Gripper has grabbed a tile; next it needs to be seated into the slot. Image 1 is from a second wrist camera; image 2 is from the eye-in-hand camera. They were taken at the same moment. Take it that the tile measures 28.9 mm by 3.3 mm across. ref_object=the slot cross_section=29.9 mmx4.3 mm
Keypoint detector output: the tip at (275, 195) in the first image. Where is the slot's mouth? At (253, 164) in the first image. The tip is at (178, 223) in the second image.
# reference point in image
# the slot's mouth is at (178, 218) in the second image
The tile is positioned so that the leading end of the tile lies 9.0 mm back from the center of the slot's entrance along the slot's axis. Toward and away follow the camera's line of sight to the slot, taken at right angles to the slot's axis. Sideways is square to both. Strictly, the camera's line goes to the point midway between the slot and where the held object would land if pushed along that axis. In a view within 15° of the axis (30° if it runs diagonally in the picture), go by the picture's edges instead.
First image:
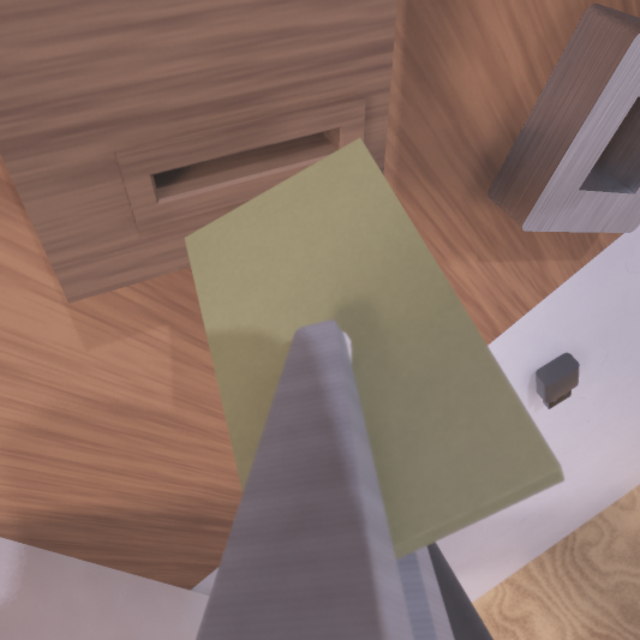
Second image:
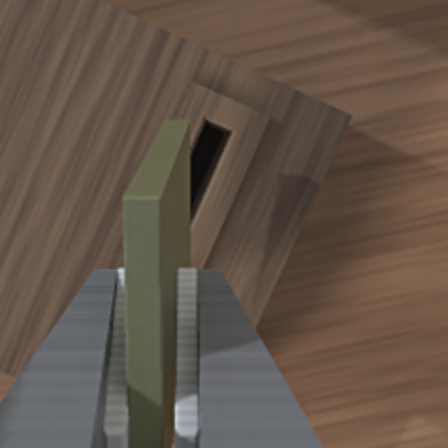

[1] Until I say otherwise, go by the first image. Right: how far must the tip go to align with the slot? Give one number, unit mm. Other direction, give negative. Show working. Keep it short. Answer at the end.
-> Tip at (275, 195), slot at (253, 164)
Gap along the axis ≈ 9.0 mm
Pushed straight in, it lands at (253, 163)
Its miss has a component of 0.3 px right
Scale that way ≈ 6.56 px/mm
Offset = 0.3 / 6.56 = 0.0 mm
Answer: 0.0

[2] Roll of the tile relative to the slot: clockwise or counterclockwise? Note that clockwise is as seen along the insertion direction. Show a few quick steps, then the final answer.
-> Across its tip, its midline runs from (190, 244) to (363, 145)
Matched to the slot, that would run from (174, 213) to (370, 179)
So it's rolled about 24° counterclockwise
Answer: Counterclockwise

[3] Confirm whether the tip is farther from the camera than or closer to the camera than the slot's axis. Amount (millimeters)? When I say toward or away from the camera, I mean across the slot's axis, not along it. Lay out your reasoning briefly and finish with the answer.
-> Tip at (275, 195), slot at (253, 164)
Gap along the axis ≈ 9.0 mm
Pushed straight in, it lands at (253, 163)
Its miss has a component of 0.4 px closer to the camera
Scale that way ≈ 5.49 px/mm
Offset = 0.4 / 5.49 = 0.1 mm
Answer: 0.1 mm closer

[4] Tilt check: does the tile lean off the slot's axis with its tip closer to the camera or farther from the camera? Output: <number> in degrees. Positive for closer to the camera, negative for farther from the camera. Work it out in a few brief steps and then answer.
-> If it were straight, the tile would be seen about 40° from end-on
It's seen about 37° from end-on
Its tail end leans 40 - 37 = 3° closer to the camera, so its tip points farther from the camera
Answer: -3

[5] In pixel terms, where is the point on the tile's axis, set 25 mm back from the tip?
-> (324, 317)

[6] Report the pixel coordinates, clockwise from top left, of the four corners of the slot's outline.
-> (153, 176), (341, 129), (340, 153), (159, 201)

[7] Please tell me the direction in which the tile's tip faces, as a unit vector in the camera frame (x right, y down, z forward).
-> [-0.30, -0.73, 0.62]

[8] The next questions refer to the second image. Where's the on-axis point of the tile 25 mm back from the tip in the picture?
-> (166, 270)

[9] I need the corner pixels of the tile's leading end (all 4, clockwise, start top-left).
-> (166, 119), (190, 119), (190, 321), (168, 320)

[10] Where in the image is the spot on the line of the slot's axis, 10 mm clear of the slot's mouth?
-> (179, 224)

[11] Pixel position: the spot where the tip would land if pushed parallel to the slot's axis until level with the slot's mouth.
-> (178, 218)
